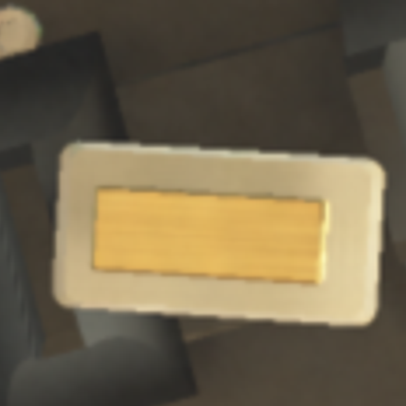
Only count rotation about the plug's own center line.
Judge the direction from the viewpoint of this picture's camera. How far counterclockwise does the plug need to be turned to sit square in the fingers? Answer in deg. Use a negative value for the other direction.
19

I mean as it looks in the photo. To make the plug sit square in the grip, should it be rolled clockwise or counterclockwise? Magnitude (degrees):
counterclockwise, 19 degrees

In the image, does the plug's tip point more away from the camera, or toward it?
toward

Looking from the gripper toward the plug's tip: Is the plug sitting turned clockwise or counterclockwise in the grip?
counterclockwise

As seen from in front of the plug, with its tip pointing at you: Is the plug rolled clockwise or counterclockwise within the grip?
clockwise
